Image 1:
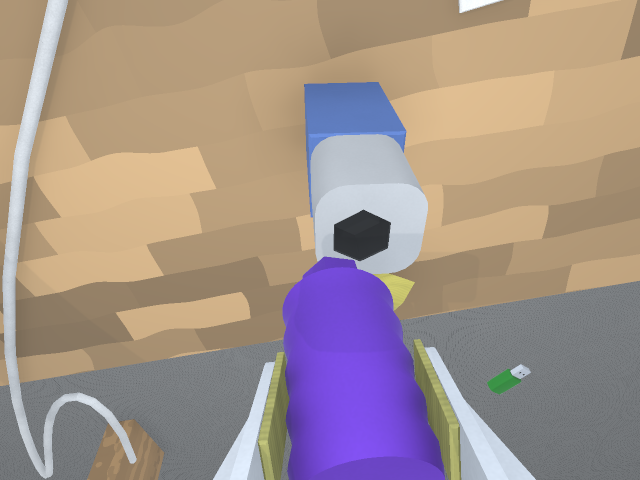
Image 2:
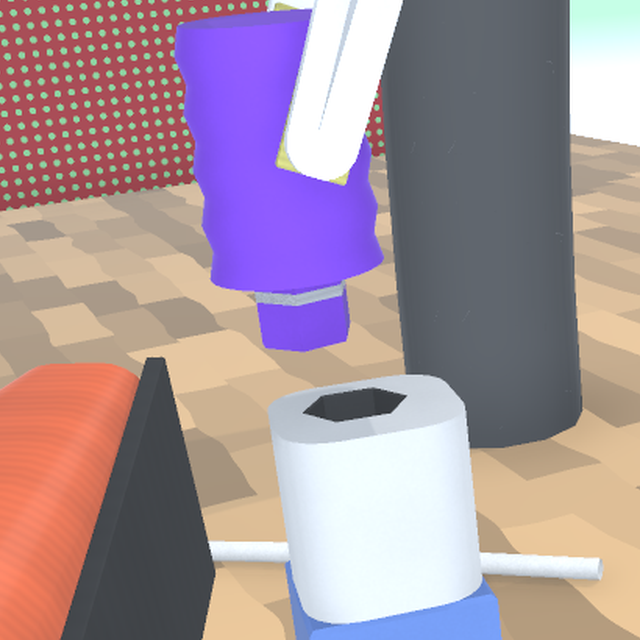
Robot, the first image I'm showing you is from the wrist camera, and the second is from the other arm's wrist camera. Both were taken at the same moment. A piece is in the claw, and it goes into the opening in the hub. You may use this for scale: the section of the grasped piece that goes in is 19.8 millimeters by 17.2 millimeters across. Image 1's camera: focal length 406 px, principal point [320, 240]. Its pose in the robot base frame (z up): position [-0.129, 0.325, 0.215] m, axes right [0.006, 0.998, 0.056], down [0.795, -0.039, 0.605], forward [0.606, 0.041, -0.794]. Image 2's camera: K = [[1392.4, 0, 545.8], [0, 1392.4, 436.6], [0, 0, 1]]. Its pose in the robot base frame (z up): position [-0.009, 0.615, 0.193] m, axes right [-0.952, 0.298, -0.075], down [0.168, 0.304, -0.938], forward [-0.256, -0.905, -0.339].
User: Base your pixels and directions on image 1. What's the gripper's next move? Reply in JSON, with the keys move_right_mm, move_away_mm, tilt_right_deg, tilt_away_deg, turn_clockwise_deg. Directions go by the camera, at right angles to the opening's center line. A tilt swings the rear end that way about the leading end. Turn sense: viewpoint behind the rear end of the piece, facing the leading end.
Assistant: {"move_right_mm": 11.8, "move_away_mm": -4.6, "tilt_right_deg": -2, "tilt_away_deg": -1, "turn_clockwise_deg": 16}
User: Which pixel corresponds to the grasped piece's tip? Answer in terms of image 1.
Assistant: [332, 277]
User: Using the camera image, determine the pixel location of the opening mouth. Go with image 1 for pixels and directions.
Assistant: [361, 236]
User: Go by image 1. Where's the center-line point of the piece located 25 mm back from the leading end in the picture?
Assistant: [343, 339]
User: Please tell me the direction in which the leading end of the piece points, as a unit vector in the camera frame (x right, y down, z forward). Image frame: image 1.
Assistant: [-0.10, -0.61, 0.79]
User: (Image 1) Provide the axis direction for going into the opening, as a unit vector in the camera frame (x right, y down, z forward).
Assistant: [-0.06, -0.61, 0.79]
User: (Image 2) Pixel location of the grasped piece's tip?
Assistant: [307, 337]
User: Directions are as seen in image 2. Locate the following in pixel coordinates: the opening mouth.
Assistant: [355, 404]
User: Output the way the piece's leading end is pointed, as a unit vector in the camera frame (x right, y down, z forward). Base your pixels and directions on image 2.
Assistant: [0.07, 0.92, 0.38]
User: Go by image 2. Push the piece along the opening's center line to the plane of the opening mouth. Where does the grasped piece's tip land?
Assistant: [315, 394]
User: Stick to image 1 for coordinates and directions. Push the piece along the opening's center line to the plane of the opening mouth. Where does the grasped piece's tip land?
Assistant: [329, 253]
